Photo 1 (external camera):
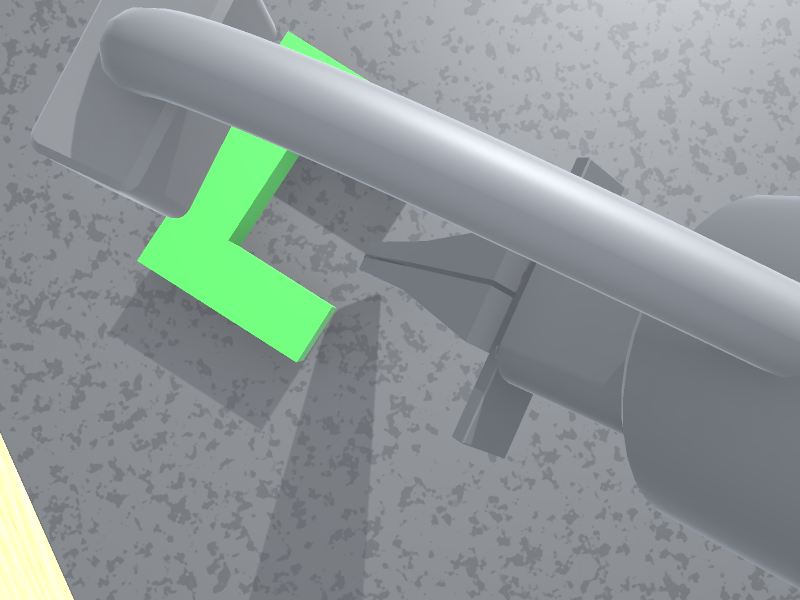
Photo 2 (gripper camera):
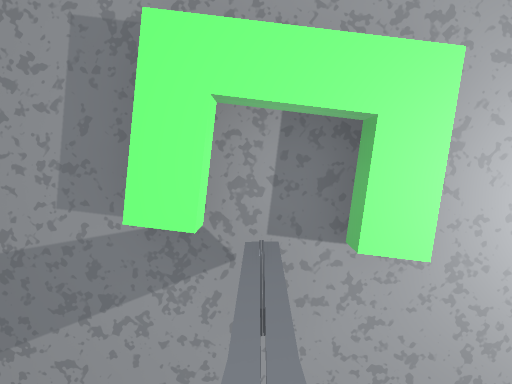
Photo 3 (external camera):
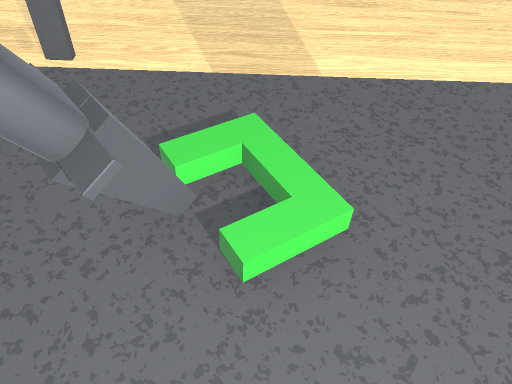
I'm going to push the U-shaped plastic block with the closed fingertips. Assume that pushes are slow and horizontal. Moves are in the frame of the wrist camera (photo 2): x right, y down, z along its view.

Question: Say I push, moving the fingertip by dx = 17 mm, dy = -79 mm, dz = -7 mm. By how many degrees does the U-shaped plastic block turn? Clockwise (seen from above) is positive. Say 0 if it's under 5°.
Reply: 0

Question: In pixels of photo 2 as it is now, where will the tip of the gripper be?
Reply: [306, 55]

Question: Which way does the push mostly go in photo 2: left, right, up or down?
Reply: up
